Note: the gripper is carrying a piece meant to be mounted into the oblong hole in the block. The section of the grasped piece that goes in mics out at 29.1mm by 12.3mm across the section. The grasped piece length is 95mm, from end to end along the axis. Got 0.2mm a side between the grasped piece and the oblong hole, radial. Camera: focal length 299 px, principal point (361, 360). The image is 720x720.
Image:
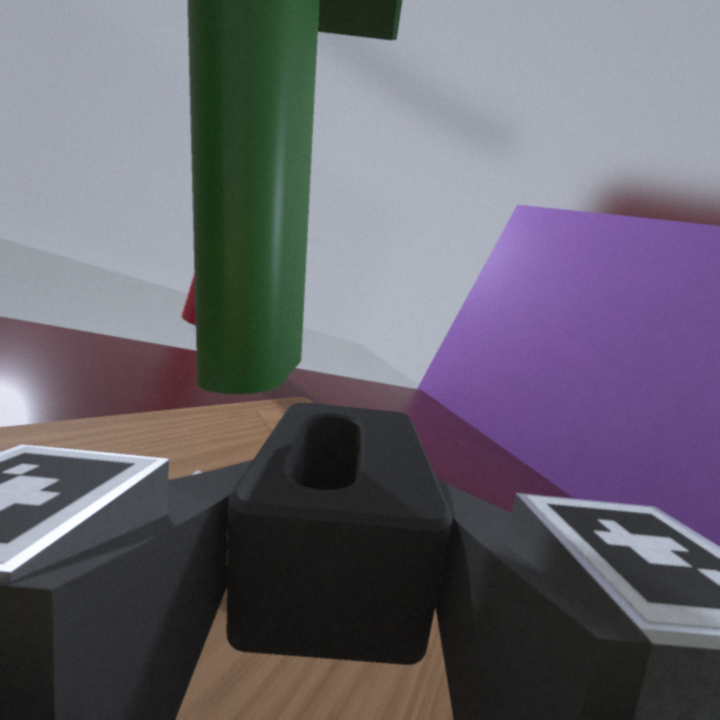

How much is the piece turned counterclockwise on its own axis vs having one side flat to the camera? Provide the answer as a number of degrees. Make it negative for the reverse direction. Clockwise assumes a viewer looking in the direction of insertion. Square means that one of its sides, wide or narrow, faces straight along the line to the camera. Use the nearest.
-18
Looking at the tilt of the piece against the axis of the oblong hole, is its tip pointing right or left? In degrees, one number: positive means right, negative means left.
+1
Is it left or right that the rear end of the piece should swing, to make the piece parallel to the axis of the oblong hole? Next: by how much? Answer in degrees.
right, 1°
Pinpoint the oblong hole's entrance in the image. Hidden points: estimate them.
(329, 442)
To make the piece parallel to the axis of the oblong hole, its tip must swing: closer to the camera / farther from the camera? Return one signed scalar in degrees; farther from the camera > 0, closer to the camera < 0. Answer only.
-1
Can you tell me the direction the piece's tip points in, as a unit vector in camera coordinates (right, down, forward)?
[-0.09, 0.97, 0.21]
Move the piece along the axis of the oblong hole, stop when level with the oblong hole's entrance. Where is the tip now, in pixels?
(256, 440)
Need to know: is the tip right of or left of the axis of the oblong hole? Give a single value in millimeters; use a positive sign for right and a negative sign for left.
-14
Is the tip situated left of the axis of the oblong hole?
yes
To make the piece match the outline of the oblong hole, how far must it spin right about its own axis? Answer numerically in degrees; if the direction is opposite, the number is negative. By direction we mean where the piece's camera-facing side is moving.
0
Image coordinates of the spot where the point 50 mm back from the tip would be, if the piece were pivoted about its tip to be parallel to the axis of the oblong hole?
(271, 49)
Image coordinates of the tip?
(259, 368)
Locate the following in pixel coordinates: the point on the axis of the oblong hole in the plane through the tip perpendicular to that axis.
(336, 373)
